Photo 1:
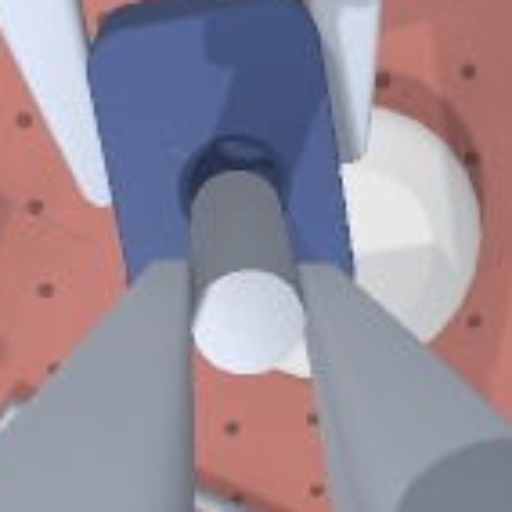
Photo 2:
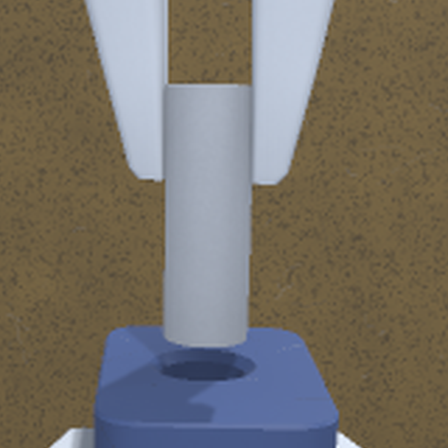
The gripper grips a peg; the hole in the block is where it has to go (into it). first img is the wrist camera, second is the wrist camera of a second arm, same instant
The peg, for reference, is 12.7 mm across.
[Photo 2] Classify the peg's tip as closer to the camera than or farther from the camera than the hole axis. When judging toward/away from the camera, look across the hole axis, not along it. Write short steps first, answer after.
Photo 2: tip at (205, 336), hole at (202, 364)
Photo 1: tip at (236, 214), hole at (234, 189)
Let g be the gap along the axis, d the offset away from photo 2's camera, and s the offset to the right in photo 2
s ≈ 0.2 mm
In photo 2 it looks 4.3 mm out along the axis: 0.95 g + 0.3 d = 4.3
In photo 1 it looks 3.4 mm out along the axis: 0.31 g + 0.95 d - 0.01 s = 3.4
Solving: g = 3.8 mm, d = 2.3 mm
Final answer: Farther
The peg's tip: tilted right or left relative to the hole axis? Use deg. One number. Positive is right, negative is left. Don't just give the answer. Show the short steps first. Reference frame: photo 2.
Tip at (205, 336)
30 mm back along its center line: (209, 136)
If it were straight, that would be at (209, 136)
The difference has a component of 0.0 px right
At about 6.87 px/mm, that's 0.0 / 6.87 = 0.0 mm
Its back end leans asin(0.0 / 30) = 0° that way
Final answer: 0
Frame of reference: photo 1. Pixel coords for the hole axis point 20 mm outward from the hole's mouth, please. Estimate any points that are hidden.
(240, 238)
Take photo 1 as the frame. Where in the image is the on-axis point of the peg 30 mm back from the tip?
(245, 297)
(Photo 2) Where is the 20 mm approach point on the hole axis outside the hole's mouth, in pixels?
(206, 232)
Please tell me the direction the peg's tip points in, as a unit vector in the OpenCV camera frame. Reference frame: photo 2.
[0.02, 0.96, 0.27]
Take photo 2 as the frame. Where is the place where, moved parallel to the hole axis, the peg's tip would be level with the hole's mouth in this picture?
(204, 359)
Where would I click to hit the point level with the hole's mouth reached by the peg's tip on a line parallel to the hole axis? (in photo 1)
(235, 205)
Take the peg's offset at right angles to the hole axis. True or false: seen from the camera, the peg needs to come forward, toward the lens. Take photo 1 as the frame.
True
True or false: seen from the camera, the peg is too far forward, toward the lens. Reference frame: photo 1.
False
